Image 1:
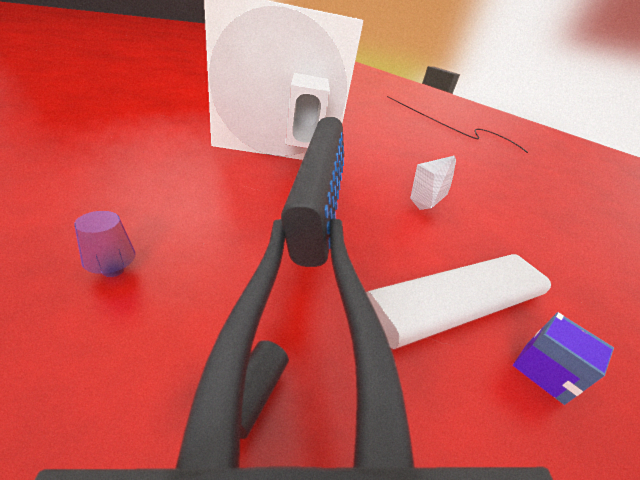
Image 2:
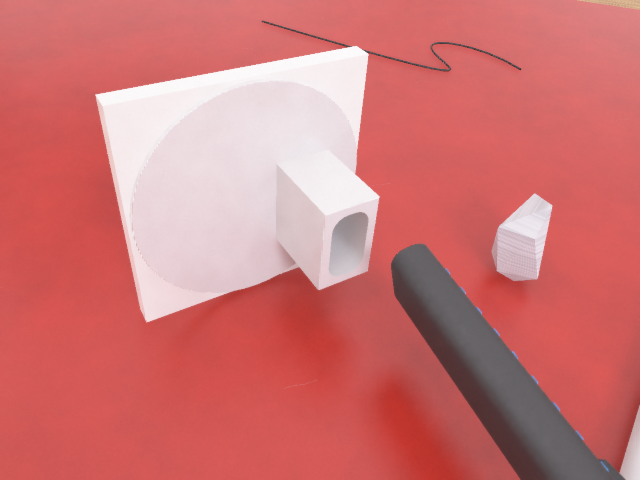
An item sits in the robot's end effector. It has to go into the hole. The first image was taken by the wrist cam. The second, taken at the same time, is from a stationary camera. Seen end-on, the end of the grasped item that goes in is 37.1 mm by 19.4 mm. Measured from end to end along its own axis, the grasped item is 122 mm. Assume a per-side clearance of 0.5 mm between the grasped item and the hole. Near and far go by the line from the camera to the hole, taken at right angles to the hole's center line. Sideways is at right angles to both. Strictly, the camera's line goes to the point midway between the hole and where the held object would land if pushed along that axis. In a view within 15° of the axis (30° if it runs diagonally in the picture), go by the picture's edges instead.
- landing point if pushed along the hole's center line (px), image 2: [381, 242]
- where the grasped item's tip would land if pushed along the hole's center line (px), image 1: [329, 131]
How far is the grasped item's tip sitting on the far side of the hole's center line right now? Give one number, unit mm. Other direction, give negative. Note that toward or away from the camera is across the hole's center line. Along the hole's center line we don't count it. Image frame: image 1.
10.0
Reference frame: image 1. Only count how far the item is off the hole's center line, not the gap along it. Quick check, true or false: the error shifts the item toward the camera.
False
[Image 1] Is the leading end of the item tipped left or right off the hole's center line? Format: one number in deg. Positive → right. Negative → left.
8
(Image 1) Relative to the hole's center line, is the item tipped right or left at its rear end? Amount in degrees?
left, 8°
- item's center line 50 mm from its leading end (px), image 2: [469, 351]
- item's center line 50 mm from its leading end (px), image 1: [323, 170]
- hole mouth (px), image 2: [348, 245]
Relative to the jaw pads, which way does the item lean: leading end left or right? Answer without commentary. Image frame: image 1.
right
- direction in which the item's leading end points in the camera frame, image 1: [0.13, -0.62, 0.78]
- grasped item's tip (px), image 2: [409, 270]
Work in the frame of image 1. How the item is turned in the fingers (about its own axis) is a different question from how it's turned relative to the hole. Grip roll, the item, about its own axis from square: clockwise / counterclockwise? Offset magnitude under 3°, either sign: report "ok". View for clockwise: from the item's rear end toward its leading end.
counterclockwise
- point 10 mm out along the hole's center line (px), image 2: [360, 258]
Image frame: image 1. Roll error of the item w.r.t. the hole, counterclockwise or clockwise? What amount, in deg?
counterclockwise, 15°
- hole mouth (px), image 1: [306, 119]
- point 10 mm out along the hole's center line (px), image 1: [306, 123]
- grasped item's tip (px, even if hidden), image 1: [331, 141]
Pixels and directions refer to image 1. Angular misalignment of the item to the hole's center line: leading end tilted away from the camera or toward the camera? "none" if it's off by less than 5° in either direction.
none
